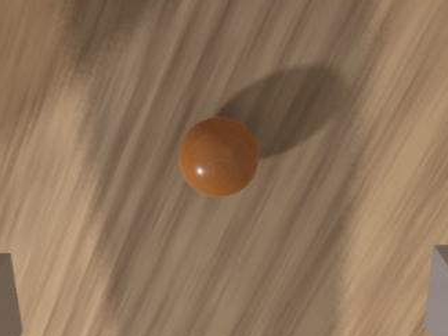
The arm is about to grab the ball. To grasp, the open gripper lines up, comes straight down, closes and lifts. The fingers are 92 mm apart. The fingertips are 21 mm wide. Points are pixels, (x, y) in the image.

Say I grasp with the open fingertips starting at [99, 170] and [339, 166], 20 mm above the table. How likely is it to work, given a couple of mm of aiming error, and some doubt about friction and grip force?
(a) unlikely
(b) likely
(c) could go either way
c
